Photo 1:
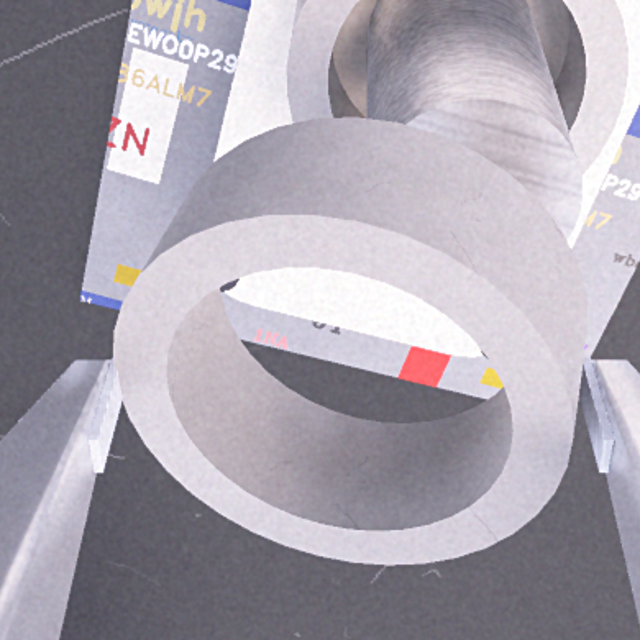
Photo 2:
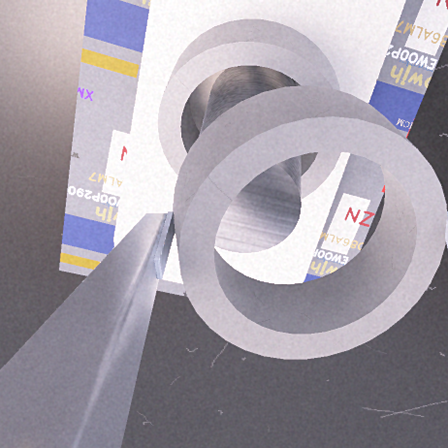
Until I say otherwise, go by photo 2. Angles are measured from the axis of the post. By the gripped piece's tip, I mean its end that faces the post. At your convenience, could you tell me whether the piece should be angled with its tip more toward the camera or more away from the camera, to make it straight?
Toward

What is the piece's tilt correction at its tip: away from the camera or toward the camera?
The tip needs 7° toward the camera.

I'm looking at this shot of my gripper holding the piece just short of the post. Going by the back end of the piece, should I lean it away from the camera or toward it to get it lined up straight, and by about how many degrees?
Away from the camera, 7°

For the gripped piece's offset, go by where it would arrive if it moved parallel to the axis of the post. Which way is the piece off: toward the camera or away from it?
Toward the camera, 8.2 mm.

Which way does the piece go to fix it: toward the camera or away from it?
Away from the camera, 8.2 mm.

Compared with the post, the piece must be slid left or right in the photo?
Left

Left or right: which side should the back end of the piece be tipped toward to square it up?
Left
